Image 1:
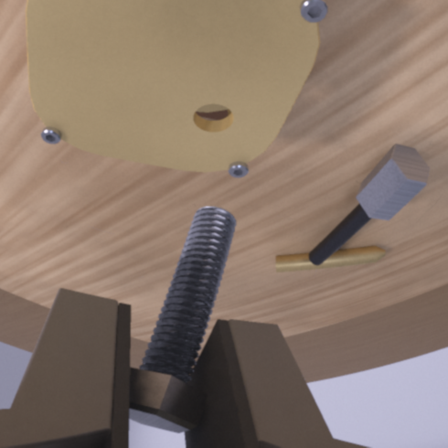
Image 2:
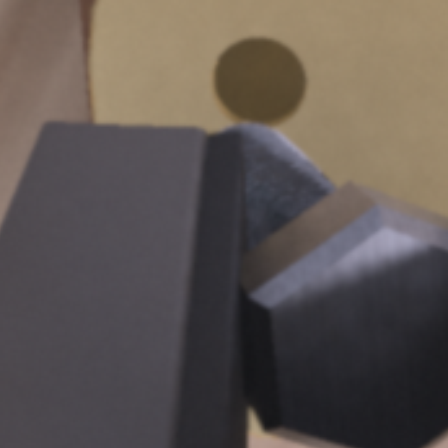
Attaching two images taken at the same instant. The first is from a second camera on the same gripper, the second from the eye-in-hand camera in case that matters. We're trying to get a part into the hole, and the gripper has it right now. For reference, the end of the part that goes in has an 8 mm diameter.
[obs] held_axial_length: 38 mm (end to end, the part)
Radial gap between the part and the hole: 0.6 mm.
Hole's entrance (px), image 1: (213, 118)
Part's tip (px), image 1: (215, 218)
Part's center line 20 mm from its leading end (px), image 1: (185, 315)
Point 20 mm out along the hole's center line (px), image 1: (211, 191)
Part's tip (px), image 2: (244, 171)
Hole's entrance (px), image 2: (258, 83)
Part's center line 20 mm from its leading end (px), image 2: (305, 246)
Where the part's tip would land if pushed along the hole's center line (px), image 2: (259, 111)
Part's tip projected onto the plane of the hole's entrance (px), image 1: (217, 110)
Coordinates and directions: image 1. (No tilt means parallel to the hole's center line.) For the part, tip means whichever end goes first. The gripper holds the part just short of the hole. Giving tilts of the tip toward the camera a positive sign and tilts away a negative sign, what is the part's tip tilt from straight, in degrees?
-6°
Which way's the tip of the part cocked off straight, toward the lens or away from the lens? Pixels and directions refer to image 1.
Away
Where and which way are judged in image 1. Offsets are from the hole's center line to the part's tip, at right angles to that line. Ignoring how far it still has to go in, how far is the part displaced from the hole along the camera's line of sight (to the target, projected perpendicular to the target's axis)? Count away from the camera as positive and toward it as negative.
-2.7 mm
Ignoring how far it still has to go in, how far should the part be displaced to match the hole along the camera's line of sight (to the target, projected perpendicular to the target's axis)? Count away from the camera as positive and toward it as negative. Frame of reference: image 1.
+2.7 mm
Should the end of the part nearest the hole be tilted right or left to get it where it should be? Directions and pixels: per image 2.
right
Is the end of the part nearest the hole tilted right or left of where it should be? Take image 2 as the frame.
left
